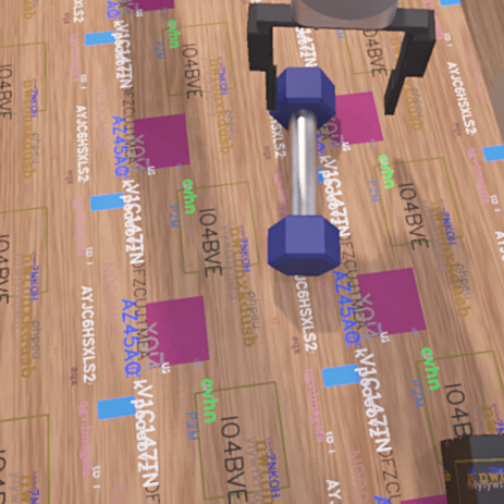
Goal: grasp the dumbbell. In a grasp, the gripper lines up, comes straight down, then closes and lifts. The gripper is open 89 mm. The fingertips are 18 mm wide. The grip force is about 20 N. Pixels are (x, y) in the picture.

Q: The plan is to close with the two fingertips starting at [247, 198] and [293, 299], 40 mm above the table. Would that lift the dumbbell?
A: No
